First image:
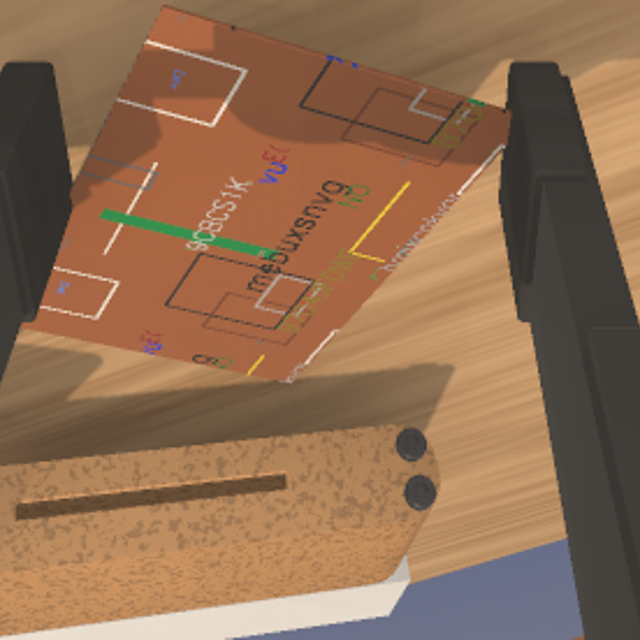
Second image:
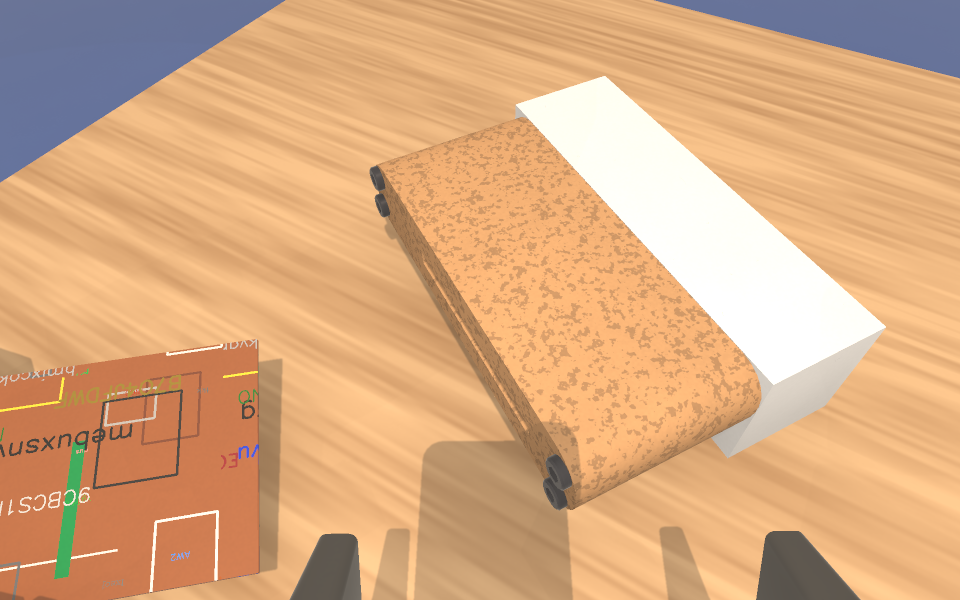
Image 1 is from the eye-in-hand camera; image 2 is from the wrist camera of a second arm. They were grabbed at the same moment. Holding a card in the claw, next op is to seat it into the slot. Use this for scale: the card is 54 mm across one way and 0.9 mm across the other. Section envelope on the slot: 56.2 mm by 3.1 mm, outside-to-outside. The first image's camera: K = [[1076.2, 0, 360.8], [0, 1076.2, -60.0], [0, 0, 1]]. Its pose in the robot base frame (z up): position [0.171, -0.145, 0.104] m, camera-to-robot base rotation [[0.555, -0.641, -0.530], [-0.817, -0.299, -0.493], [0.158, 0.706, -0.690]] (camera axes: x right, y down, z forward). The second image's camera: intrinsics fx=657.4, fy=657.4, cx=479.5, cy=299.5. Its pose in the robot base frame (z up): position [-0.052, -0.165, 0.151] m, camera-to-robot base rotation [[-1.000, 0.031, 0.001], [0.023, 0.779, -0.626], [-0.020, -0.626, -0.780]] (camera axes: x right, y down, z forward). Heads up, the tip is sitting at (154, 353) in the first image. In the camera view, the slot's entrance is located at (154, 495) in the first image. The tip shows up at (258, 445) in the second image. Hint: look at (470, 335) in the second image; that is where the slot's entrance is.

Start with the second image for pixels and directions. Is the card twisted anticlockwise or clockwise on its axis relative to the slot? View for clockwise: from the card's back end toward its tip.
Clockwise
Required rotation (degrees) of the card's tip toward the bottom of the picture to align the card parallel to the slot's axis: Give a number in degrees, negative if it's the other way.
-14.3
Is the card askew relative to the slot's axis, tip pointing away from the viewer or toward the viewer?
Toward
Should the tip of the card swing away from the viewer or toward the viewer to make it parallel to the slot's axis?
Away
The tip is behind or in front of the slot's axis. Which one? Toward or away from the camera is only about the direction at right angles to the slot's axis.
Behind
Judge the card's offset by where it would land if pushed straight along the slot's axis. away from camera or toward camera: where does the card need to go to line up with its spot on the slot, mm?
toward camera, 5.0 mm
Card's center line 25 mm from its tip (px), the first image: (201, 286)
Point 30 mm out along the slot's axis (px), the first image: (157, 440)
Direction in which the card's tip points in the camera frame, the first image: [-0.43, 0.68, 0.60]
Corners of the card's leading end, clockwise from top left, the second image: (257, 343), (258, 345), (260, 566), (258, 565)
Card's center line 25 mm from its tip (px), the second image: (144, 464)
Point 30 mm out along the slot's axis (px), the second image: (352, 385)
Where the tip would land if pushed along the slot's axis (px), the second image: (472, 354)
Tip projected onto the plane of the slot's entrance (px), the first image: (149, 463)
